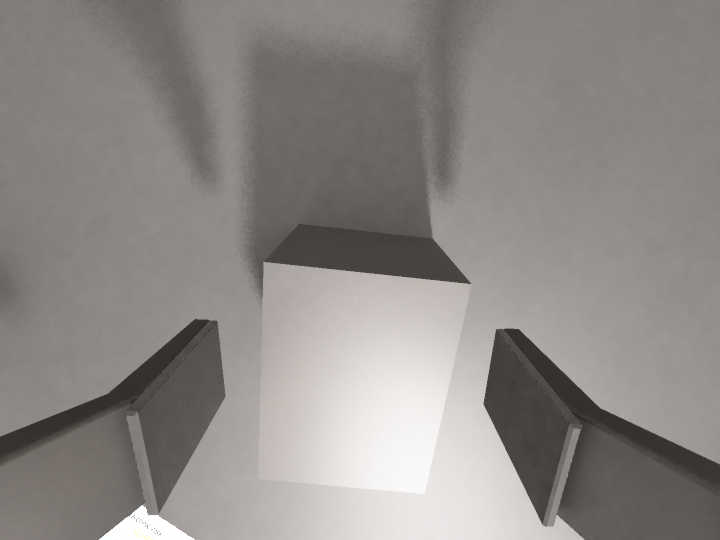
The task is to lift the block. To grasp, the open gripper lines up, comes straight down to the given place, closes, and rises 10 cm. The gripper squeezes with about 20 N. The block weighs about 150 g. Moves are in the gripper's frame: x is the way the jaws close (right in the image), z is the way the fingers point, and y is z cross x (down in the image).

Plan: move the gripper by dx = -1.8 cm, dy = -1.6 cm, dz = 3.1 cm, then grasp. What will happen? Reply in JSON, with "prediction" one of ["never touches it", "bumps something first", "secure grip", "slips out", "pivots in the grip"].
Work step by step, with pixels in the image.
Open fingertips: (198, 265) and (410, 271)
Their height above the table: 1.5 cm
Way in: a finger hits the block at (439, 279).
Answer: {"prediction": "bumps something first"}

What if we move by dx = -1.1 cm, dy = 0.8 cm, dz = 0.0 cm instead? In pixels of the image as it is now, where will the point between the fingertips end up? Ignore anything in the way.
(315, 386)

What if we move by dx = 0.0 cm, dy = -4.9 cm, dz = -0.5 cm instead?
(361, 176)

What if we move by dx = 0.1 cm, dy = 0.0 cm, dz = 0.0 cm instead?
(360, 363)

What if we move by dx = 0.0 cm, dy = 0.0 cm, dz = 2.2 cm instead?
(356, 325)

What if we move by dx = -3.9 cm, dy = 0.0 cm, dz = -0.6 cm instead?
(199, 372)

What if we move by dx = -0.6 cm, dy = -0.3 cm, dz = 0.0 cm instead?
(333, 352)

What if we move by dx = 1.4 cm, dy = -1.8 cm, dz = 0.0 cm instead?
(413, 305)
